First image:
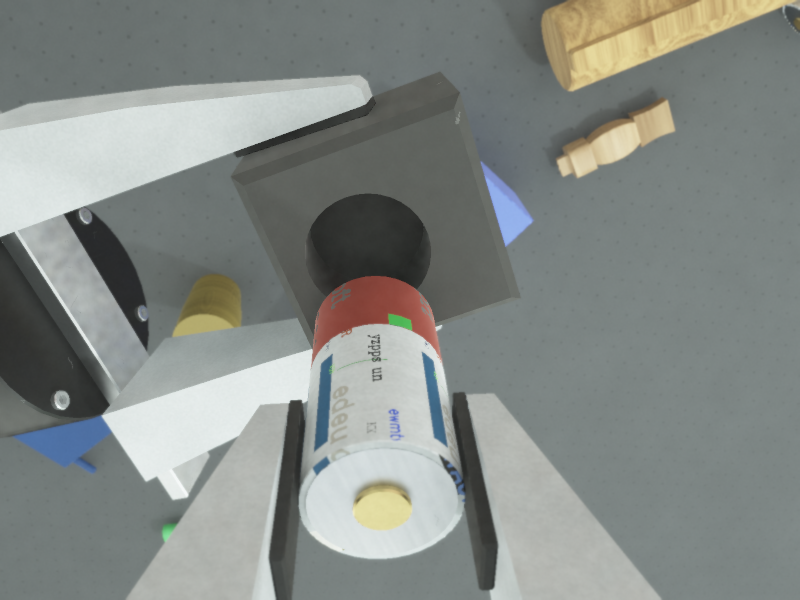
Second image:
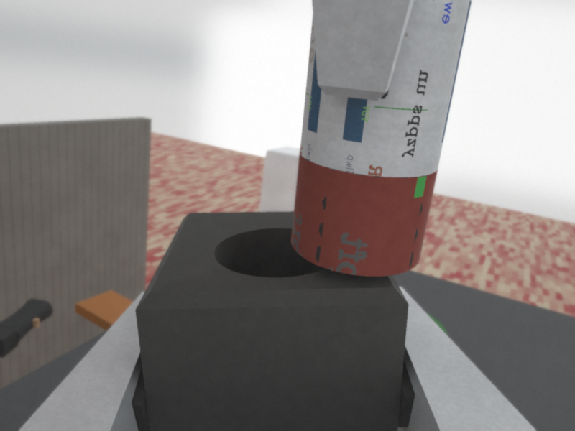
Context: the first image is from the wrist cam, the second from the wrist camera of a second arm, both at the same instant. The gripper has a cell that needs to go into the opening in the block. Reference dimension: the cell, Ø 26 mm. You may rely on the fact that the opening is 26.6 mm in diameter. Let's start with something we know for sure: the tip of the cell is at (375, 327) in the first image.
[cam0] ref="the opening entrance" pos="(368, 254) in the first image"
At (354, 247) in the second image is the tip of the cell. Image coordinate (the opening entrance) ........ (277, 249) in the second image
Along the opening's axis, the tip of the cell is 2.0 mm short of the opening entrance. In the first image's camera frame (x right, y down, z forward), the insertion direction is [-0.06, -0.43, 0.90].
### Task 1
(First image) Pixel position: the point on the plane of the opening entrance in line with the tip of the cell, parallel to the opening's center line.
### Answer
(374, 322)

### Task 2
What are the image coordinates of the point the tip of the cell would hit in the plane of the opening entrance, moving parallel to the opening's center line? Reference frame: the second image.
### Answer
(354, 256)

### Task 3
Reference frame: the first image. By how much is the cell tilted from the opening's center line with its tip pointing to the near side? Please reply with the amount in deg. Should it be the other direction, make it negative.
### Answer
5

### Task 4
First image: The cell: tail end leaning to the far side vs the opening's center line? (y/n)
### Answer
yes

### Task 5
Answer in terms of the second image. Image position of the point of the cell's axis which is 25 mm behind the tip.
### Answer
(372, 124)

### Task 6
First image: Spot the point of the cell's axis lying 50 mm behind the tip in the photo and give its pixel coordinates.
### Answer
(382, 505)

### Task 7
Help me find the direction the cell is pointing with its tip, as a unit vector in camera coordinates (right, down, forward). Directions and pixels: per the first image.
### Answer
[-0.05, -0.51, 0.86]

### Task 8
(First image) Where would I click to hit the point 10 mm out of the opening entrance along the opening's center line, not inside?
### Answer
(369, 273)

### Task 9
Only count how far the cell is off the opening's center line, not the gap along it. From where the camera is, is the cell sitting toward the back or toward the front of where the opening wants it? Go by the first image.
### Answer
back

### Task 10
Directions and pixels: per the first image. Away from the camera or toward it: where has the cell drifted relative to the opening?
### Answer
Away from it

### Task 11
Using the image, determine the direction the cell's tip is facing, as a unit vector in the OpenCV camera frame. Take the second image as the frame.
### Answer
[-0.08, 0.93, 0.35]

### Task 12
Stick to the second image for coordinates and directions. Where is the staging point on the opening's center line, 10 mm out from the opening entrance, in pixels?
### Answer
(276, 204)

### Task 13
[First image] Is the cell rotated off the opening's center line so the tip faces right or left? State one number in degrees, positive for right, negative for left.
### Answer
0
